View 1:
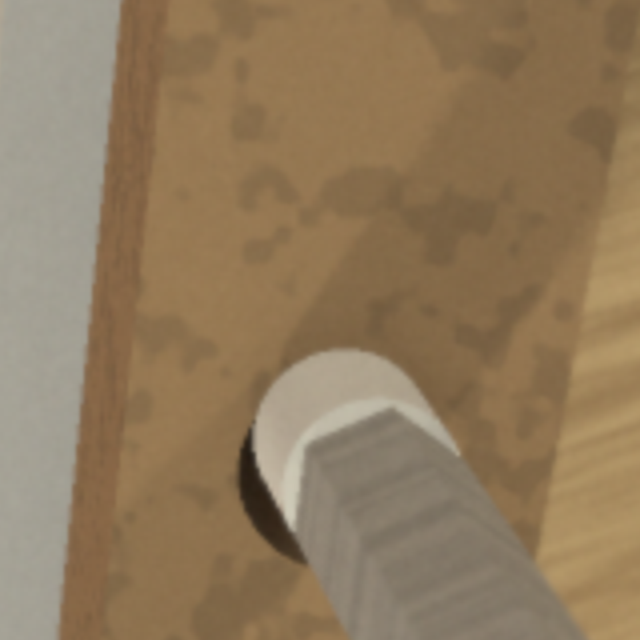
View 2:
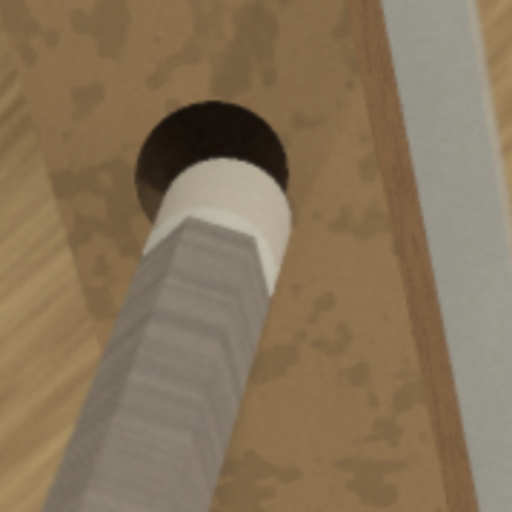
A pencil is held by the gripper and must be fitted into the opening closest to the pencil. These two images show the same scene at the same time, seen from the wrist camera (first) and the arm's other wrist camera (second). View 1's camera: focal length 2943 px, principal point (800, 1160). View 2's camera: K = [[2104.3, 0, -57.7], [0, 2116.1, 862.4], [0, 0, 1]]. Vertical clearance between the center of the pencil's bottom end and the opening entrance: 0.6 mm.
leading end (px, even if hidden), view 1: (338, 430)
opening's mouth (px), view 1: (340, 476)
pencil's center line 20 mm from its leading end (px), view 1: (432, 584)
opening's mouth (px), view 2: (211, 177)
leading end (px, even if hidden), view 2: (227, 214)
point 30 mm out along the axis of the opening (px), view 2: (186, 382)
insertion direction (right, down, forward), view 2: [0.14, -0.64, 0.76]
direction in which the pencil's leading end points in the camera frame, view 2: [0.25, -0.67, 0.70]
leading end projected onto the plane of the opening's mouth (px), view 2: (227, 211)
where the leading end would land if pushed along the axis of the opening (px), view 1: (337, 426)
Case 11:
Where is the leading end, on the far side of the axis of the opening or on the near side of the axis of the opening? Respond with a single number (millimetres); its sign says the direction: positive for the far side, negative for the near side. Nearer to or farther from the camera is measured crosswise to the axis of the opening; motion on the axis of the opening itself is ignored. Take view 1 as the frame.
-3
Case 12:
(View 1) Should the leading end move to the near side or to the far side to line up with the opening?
far side
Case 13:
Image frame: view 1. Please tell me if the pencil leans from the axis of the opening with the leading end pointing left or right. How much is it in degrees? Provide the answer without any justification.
left, 7°
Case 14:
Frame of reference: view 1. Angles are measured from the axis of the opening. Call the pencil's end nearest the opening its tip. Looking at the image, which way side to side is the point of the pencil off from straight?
Left
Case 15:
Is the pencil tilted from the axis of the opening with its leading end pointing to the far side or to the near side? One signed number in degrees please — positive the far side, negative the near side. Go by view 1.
-1
